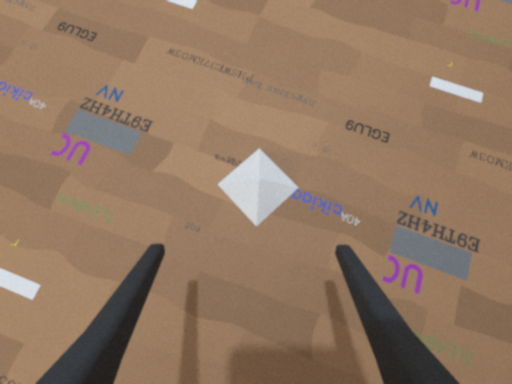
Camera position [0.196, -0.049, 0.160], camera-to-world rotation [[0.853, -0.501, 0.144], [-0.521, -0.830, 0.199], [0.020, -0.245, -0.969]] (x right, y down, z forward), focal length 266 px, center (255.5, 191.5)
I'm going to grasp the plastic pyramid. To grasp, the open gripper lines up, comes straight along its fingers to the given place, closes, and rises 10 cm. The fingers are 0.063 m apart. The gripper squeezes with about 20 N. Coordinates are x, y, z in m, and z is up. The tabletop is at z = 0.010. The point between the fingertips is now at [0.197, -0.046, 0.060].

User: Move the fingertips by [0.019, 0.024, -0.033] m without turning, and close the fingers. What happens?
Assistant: The fingers miss it, and close on air.

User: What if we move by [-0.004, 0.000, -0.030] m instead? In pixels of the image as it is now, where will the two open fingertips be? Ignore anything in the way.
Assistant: [176, 256] and [308, 256]

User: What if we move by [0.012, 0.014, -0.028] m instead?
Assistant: [192, 213] and [321, 214]
